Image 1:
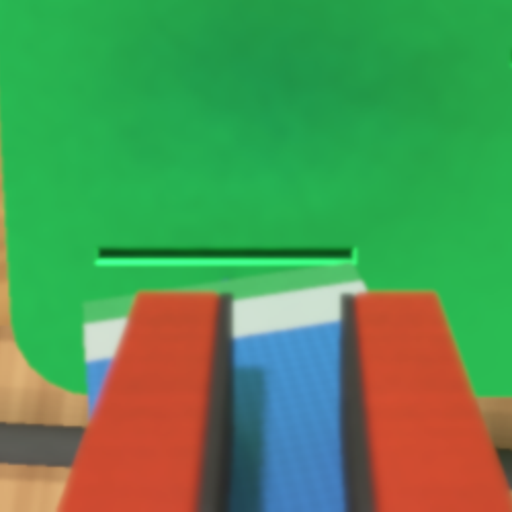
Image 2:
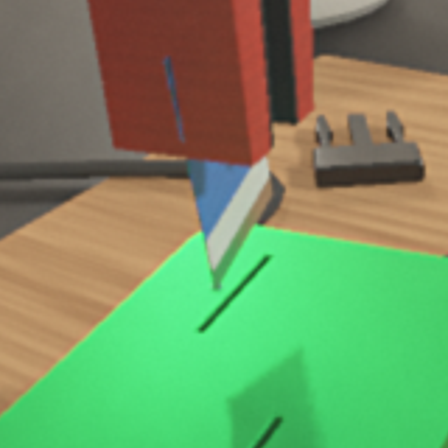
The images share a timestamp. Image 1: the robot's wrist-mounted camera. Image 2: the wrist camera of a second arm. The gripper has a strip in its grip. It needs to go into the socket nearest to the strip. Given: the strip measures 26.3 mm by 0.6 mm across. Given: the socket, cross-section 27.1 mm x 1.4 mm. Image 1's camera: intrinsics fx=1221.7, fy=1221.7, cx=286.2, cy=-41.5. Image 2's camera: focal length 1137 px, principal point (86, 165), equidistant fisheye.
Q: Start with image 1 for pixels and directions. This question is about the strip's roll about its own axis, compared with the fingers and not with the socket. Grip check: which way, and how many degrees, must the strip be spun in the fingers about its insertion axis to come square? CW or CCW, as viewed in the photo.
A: CW 4°

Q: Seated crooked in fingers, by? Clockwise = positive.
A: -4°

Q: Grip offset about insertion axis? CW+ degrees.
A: -4°

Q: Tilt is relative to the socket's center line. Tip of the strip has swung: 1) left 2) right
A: 1

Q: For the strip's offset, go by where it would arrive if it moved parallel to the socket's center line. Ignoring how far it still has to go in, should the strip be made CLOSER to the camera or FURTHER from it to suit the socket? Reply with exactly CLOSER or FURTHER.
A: FURTHER

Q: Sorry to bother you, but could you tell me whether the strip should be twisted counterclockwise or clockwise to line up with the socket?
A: Clockwise

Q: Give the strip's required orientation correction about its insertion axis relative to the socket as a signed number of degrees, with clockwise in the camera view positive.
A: 4°
